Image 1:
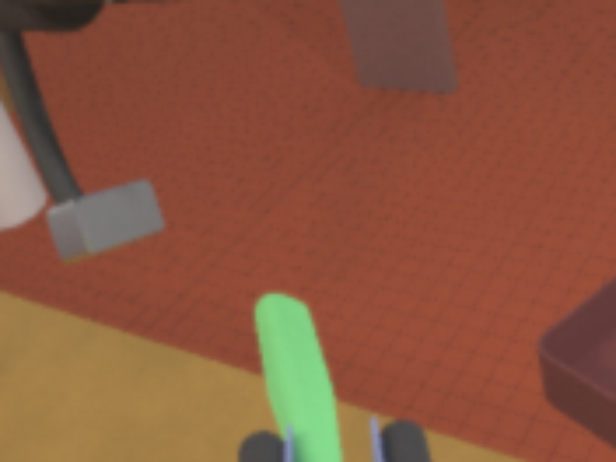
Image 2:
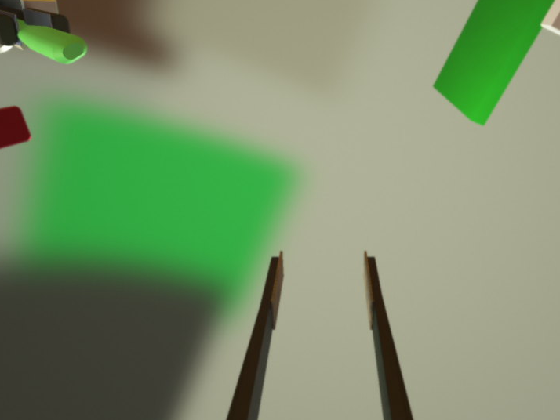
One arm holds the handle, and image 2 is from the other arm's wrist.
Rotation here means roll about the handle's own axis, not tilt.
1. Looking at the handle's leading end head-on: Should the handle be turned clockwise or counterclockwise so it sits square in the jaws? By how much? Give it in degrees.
28° clockwise
